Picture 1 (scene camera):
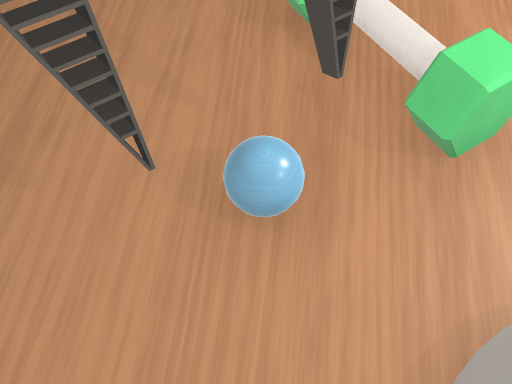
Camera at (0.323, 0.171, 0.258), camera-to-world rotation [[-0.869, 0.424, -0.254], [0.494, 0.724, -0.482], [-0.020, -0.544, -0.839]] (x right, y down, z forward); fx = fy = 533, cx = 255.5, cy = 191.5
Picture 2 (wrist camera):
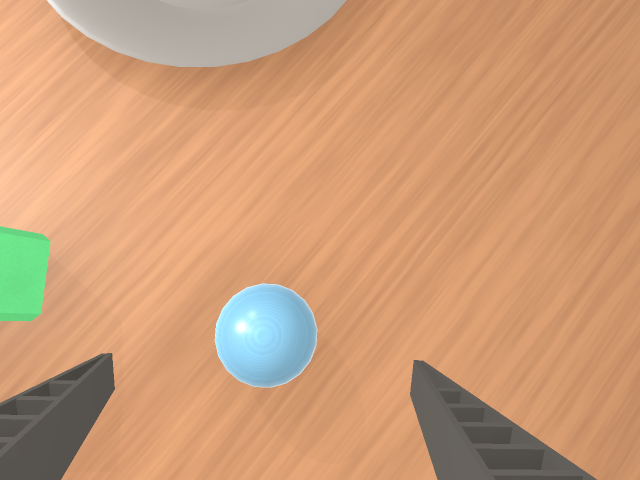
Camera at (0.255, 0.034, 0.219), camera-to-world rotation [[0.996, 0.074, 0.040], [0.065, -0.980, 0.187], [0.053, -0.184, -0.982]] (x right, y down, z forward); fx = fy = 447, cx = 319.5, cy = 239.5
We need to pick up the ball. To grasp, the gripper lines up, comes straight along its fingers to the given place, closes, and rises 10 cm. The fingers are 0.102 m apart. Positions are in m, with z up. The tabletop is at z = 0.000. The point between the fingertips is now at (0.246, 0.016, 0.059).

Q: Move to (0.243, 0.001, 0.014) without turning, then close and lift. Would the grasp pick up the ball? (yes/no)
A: no

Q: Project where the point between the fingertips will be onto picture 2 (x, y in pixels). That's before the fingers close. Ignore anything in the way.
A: (262, 397)

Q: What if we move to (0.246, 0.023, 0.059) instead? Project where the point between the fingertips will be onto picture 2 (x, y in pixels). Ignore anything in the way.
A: (266, 354)
